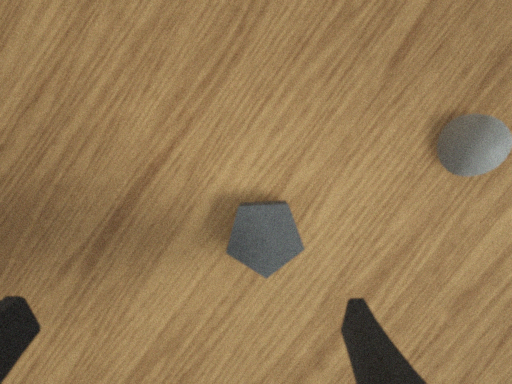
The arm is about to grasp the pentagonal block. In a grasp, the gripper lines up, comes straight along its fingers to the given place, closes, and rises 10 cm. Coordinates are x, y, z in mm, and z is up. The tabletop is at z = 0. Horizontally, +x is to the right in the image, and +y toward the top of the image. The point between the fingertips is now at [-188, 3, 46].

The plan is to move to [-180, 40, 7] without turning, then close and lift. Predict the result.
A finger catches its edge, and pushes it aside.
